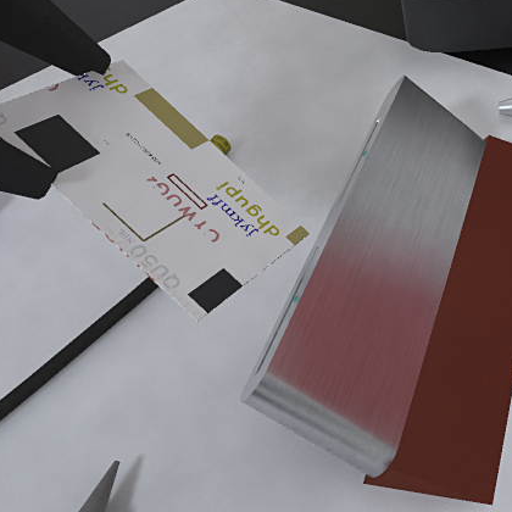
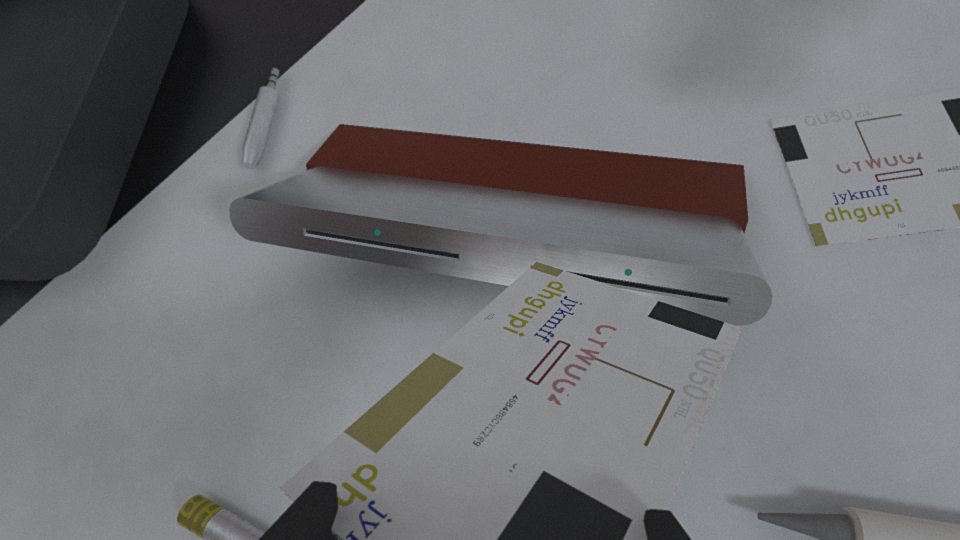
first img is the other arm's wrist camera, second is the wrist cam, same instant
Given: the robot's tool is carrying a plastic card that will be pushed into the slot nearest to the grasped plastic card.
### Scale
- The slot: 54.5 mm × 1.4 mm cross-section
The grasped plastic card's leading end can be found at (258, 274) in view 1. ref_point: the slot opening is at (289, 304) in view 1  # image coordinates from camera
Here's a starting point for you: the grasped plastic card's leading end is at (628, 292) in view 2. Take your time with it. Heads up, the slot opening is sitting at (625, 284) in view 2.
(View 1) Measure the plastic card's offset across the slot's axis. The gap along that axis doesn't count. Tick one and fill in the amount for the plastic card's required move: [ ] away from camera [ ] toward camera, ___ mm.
Away from camera, 4.1 mm
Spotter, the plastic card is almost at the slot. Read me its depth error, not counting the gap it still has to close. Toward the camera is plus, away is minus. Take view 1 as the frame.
+4.1 mm
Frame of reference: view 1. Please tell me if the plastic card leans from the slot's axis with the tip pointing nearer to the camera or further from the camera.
Nearer
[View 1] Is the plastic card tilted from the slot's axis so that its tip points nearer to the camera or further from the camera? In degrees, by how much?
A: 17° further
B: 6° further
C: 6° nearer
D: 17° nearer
D
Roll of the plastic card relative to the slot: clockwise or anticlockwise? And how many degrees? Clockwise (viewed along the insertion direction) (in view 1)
Anticlockwise, 1°
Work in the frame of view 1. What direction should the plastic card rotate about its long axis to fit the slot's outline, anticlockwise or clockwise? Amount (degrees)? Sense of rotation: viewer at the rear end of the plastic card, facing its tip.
Clockwise, 1°
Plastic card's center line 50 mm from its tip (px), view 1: (140, 163)
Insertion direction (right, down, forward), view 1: [0.78, 0.54, 0.30]
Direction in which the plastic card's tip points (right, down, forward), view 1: [0.73, 0.68, -0.01]
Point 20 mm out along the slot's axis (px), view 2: (623, 319)
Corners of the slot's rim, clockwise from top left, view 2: (535, 268), (725, 298), (723, 303), (535, 272)
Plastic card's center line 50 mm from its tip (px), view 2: (529, 419)
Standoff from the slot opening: 14.1 mm
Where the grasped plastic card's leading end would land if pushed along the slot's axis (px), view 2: (630, 269)
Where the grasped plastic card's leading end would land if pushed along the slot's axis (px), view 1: (296, 298)
